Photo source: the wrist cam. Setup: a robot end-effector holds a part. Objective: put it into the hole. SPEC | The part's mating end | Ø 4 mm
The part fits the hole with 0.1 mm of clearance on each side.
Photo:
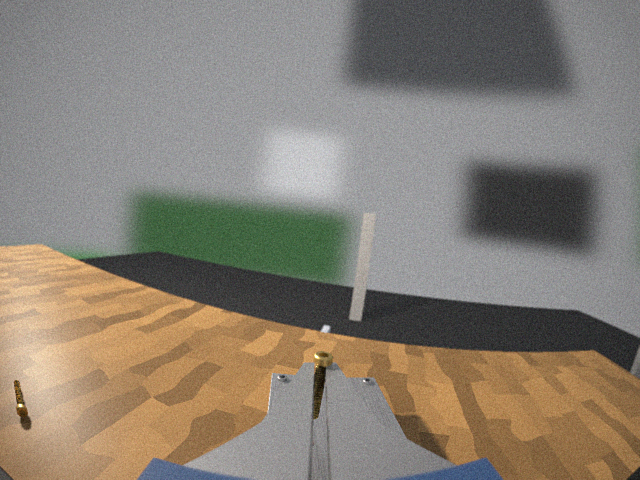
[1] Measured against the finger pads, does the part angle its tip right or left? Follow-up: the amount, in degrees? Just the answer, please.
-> Left, 8 degrees

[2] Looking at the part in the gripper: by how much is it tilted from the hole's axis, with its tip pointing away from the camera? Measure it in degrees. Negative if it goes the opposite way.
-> 0

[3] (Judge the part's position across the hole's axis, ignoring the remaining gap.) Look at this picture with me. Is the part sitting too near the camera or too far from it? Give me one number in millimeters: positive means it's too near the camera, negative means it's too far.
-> -3.7 mm

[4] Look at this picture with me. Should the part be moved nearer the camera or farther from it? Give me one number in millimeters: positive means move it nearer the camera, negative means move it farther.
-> +3.7 mm
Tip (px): (313, 416)
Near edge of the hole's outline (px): (308, 446)
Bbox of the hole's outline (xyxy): [303, 438, 315, 446]
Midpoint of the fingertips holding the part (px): (319, 371)
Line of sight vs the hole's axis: 45 degrees
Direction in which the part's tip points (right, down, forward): [-0.14, 0.99, 0.05]
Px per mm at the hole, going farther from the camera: 1.8

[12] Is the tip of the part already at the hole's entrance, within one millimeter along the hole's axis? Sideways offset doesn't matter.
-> No
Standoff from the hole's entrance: 10.6 mm
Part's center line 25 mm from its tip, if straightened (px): (321, 358)
